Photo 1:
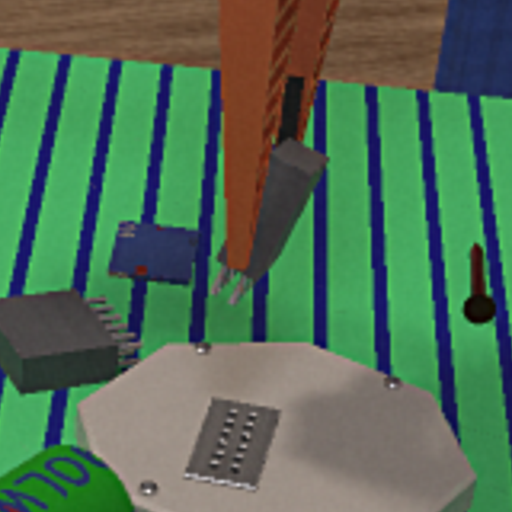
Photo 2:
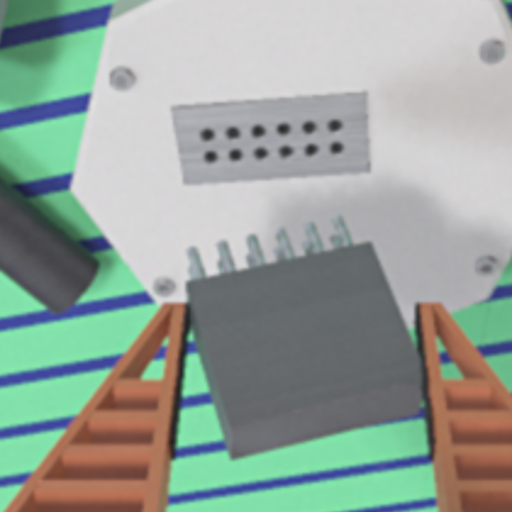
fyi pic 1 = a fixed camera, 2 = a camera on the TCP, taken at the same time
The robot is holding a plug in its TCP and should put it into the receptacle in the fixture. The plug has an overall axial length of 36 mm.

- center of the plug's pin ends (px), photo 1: x=231, y=289
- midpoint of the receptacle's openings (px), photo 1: x=233, y=440
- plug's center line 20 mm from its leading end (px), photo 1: x=270, y=214
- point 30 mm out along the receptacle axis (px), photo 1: x=247, y=335
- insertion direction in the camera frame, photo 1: [-0.07, 0.79, 0.60]
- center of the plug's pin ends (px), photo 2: x=265, y=243
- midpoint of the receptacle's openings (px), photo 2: x=272, y=142
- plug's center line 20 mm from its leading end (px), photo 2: x=299, y=339
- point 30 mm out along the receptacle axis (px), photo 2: x=269, y=229
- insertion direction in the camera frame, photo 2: [0.00, -0.65, 0.76]
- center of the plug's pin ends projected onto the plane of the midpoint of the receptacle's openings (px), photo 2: x=270, y=119
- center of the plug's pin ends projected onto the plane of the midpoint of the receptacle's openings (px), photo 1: x=213, y=436

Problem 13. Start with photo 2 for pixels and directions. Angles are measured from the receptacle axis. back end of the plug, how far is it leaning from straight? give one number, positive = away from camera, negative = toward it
+17°

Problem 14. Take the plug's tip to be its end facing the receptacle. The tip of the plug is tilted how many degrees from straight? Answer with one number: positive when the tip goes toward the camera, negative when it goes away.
+17°

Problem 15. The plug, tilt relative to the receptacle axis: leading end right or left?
left

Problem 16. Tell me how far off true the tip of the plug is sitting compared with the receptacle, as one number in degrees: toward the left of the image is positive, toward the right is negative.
18°

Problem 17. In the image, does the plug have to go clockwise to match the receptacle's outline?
No.

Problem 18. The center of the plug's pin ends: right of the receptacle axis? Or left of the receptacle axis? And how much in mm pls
left, 0.5 mm

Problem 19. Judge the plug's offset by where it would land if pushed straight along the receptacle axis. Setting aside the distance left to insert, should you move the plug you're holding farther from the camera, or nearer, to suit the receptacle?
Farther

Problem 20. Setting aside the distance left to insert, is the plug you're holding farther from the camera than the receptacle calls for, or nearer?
Nearer

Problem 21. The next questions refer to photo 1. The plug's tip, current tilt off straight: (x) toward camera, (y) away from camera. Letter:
x
